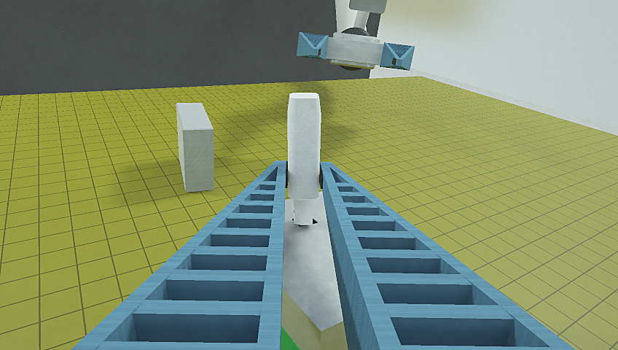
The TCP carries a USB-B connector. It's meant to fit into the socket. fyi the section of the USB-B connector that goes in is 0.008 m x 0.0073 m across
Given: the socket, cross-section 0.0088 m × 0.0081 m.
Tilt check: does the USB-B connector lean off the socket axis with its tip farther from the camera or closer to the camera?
Farther
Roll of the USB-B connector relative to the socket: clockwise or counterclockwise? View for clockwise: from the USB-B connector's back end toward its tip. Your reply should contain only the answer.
Clockwise
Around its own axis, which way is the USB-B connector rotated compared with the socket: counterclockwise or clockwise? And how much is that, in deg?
Clockwise, 31°
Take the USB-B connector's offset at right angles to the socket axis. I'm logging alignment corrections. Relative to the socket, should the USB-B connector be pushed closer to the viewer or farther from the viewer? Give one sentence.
It should be pushed farther from the viewer.
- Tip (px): (302,220)
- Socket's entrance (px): (304,220)
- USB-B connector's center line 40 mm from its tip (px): (303,122)
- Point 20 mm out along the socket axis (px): (305,174)
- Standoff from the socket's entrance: 1.4 mm
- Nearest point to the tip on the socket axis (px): (304,217)
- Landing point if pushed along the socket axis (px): (302,223)
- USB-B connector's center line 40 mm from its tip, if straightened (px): (306,121)
